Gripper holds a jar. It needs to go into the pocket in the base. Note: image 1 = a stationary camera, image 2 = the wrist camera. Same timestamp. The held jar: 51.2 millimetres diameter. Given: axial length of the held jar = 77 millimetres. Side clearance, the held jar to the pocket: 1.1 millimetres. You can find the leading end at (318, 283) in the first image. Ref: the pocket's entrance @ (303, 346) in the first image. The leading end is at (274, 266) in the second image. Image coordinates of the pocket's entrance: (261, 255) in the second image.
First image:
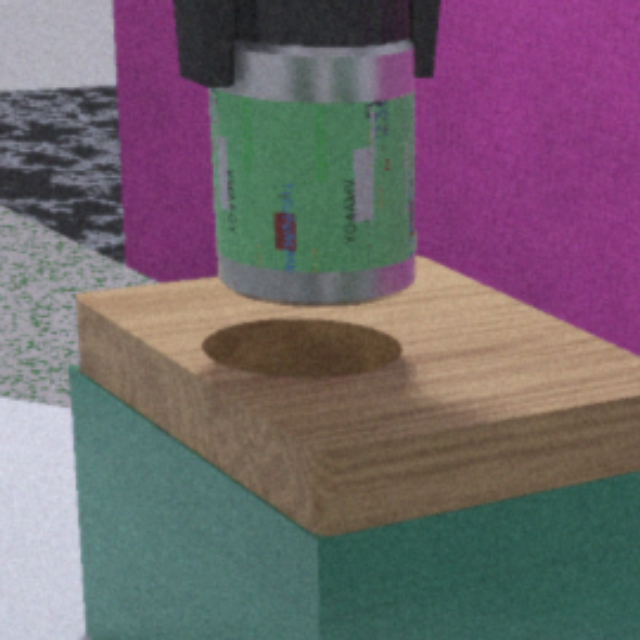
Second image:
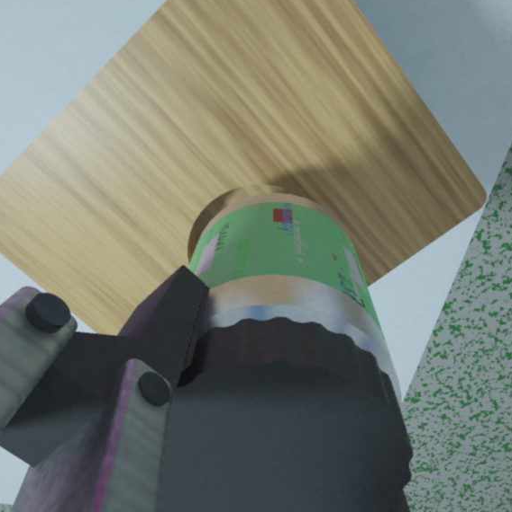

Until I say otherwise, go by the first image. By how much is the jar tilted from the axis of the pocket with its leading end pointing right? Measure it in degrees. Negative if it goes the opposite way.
1
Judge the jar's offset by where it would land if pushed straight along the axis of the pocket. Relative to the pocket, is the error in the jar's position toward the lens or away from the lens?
Toward the lens
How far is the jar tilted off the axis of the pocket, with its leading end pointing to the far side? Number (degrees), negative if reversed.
-1
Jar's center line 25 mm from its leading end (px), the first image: (315, 189)
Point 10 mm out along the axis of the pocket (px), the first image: (302, 311)
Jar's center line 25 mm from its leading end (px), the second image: (274, 309)
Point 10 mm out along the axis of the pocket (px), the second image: (260, 267)
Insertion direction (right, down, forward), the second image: [0.01, -0.42, 0.91]
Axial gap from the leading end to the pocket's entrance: 1.97 cm
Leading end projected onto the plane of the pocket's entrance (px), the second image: (274, 242)
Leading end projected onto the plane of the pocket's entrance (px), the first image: (318, 353)
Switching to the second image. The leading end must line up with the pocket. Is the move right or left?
Left
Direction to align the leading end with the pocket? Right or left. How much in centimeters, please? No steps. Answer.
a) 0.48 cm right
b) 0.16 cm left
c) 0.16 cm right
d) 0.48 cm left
d
